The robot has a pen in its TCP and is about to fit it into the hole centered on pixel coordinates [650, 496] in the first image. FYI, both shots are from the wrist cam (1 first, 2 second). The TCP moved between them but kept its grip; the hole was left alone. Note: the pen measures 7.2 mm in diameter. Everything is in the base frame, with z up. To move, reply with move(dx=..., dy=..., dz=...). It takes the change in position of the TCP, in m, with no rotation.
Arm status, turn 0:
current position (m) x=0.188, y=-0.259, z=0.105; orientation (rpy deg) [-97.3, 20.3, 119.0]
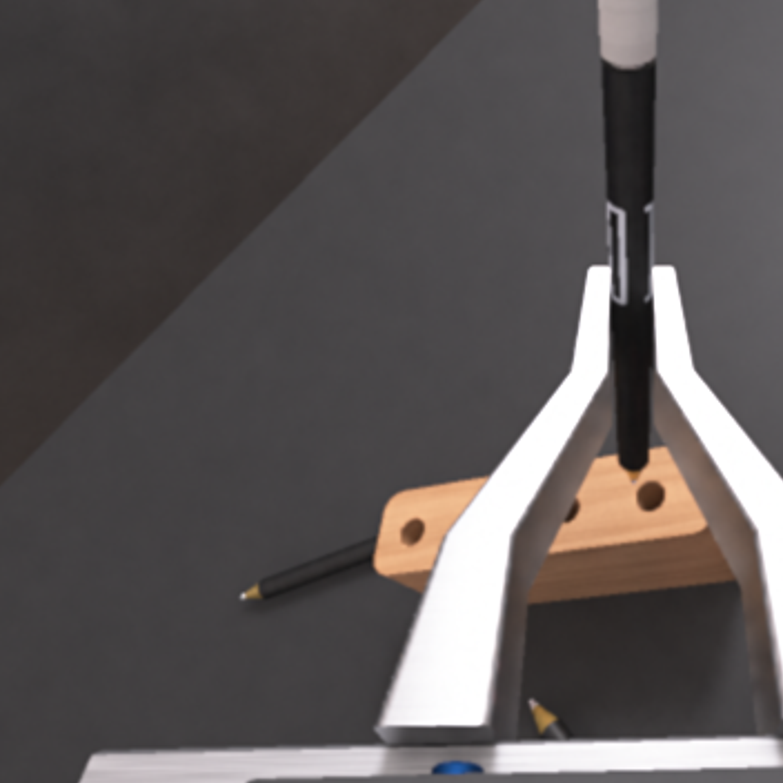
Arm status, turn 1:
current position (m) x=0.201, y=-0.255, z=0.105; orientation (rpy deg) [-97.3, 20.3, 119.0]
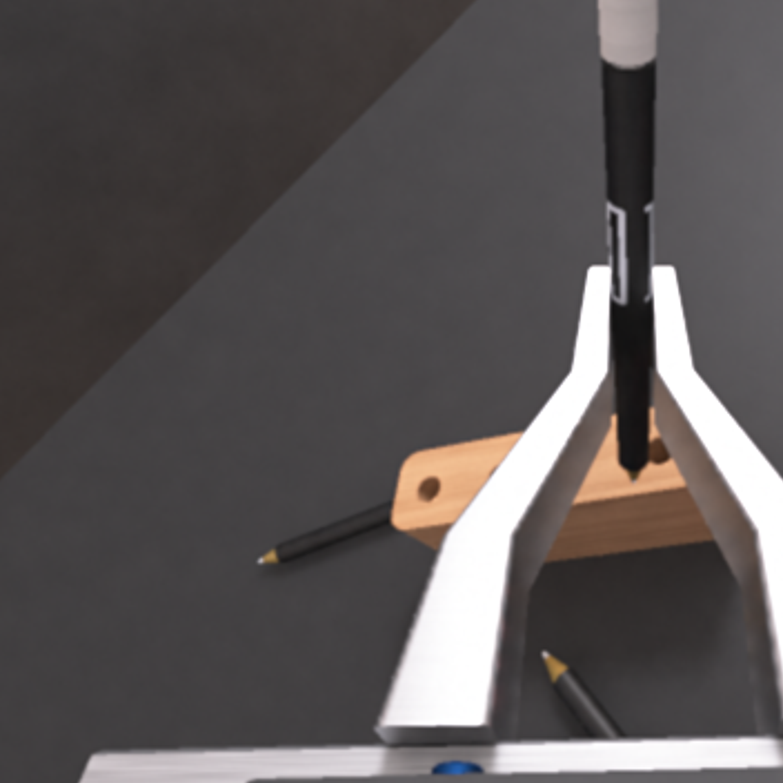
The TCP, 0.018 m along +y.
move(dx=0.000, dy=0.018, dz=0.000)
